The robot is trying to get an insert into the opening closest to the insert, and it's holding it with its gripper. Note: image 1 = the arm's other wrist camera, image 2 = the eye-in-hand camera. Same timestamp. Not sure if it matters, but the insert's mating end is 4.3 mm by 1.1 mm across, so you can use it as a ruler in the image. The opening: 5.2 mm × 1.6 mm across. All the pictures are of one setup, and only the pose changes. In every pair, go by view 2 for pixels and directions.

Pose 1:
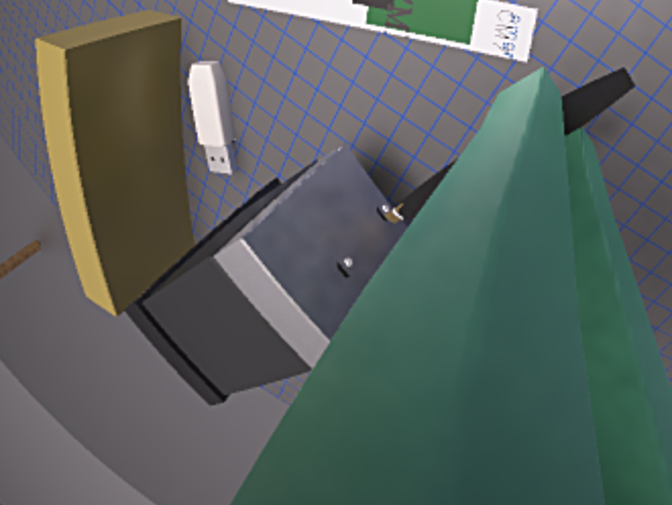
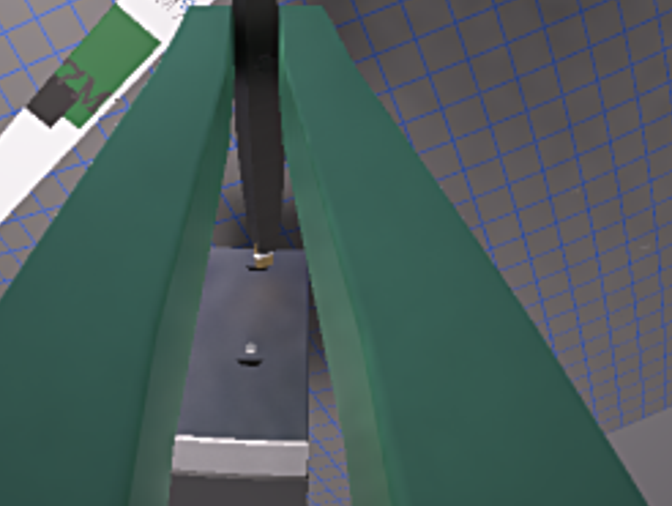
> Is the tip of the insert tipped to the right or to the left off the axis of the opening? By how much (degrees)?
right, 2°

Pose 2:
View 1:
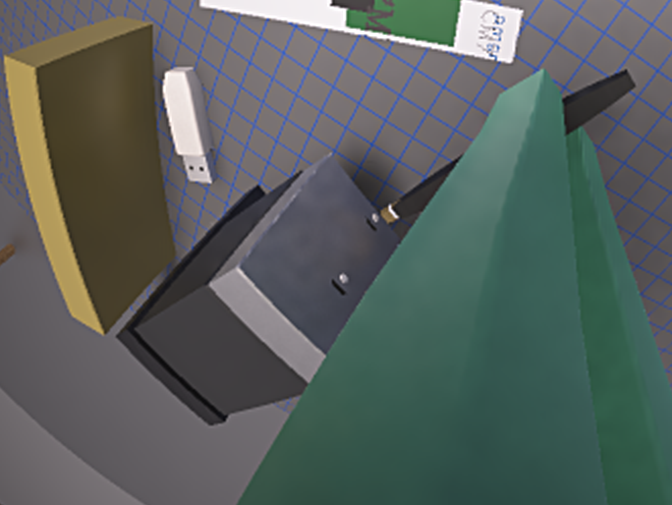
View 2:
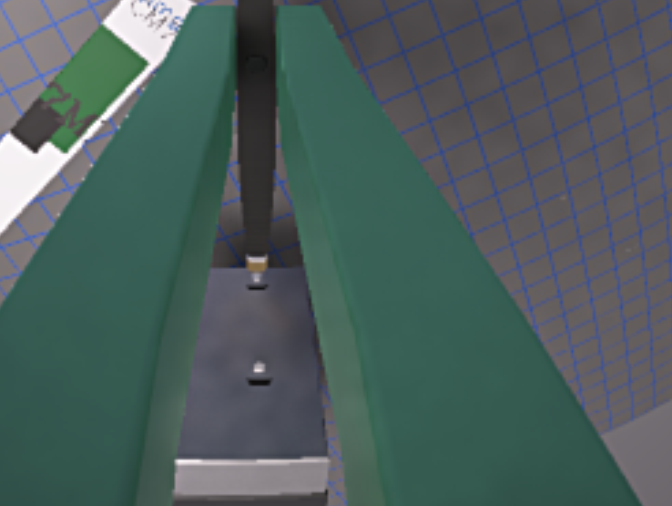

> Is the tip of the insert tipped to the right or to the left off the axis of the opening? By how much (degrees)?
0°
